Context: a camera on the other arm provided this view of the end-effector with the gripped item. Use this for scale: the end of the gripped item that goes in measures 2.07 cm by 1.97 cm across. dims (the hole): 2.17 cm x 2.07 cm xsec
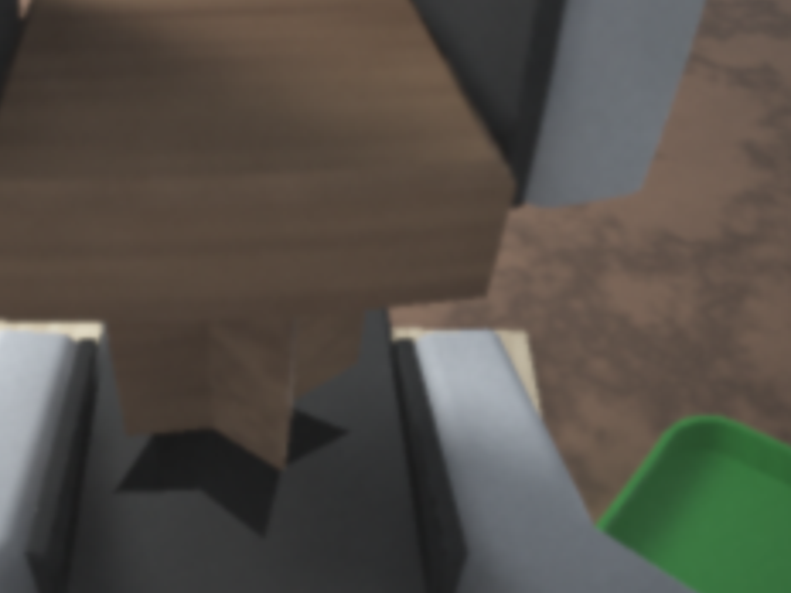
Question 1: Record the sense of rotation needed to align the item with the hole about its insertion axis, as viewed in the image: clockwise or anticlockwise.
clockwise
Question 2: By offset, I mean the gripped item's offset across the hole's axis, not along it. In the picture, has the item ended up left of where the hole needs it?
No
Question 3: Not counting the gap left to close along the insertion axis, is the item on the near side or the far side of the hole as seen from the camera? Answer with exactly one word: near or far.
far
